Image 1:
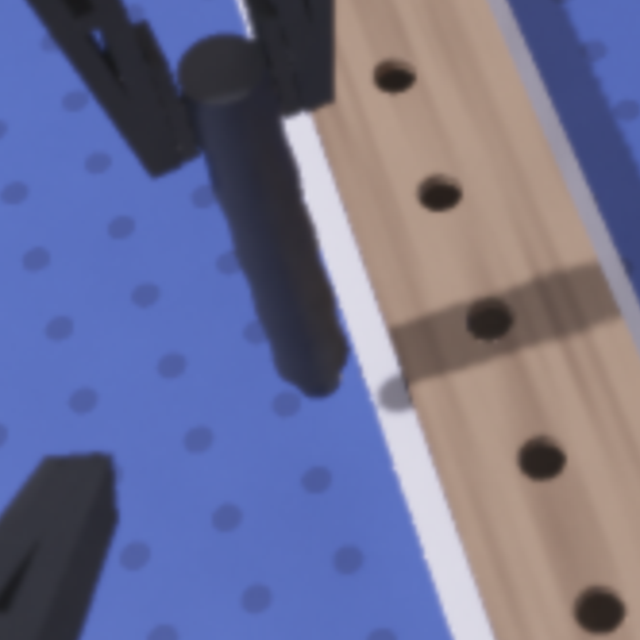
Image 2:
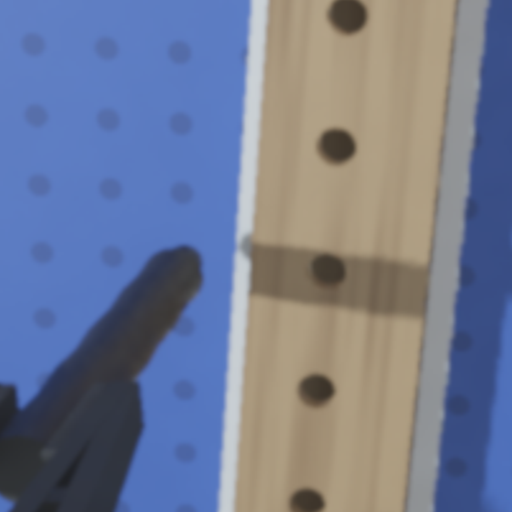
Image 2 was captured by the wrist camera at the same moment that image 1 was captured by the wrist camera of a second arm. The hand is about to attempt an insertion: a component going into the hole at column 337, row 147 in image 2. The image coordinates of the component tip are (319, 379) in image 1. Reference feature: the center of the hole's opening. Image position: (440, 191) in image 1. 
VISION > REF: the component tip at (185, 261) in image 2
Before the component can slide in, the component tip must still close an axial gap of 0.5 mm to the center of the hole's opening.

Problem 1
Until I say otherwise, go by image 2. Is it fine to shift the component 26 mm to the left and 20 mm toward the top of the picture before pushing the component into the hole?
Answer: Not yet. That move goes the wrong way. Move the component 26 mm to the right and 20 mm toward the top of the picture. Then guide it straight in.
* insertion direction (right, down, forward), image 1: [-0.01, 0.58, 0.81]
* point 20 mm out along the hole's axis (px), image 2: (314, 180)
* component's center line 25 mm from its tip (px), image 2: (140, 319)
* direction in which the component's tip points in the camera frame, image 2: [0.01, -0.27, 0.96]
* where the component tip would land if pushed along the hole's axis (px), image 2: (186, 260)
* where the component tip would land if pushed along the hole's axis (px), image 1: (320, 381)

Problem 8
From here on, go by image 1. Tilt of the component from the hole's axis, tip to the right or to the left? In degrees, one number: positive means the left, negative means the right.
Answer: 0
